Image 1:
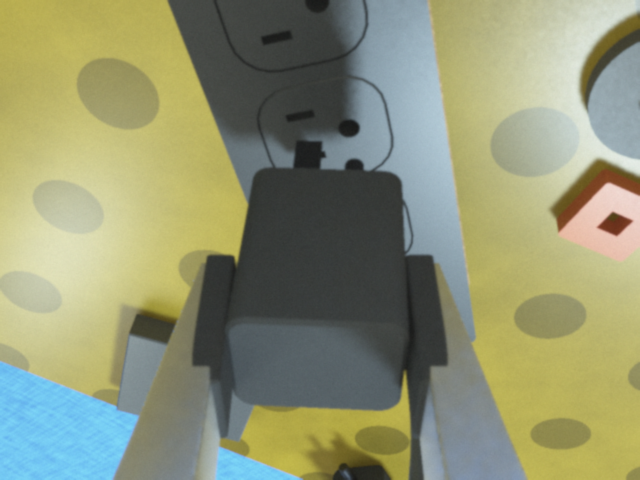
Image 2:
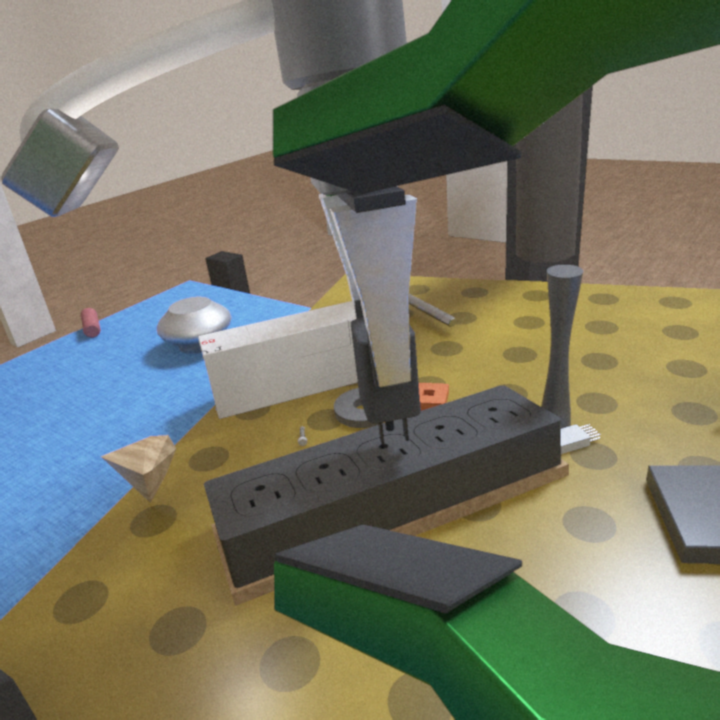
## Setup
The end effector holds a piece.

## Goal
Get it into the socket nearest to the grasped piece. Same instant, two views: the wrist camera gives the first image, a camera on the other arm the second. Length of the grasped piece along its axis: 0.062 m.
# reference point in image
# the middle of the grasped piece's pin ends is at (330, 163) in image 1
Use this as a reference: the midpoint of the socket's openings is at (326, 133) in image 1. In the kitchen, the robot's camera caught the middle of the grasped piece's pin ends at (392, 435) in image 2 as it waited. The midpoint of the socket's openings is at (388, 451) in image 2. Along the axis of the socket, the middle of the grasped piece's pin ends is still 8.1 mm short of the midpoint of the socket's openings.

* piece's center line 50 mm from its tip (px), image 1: (319, 321)
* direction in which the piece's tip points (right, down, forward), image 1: [0.05, -0.70, 0.72]
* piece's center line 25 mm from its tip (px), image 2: (388, 393)
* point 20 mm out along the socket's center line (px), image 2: (383, 417)
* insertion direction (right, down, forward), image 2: [0.14, 0.92, 0.37]
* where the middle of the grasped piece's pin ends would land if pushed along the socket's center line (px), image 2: (394, 448)
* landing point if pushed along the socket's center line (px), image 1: (330, 144)
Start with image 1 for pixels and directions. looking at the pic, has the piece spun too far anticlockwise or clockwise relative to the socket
clockwise
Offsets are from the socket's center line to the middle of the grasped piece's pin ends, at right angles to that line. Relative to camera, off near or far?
Far
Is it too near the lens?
No
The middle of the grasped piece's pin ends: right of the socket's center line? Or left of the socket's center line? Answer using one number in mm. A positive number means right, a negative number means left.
1.0
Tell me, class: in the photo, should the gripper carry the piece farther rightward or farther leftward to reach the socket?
It should carry it farther leftward.
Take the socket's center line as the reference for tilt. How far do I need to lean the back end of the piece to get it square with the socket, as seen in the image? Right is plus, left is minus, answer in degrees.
3.0°
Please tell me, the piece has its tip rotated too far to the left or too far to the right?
Too far to the right.
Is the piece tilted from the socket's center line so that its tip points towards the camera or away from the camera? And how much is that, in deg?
towards, 1.5°
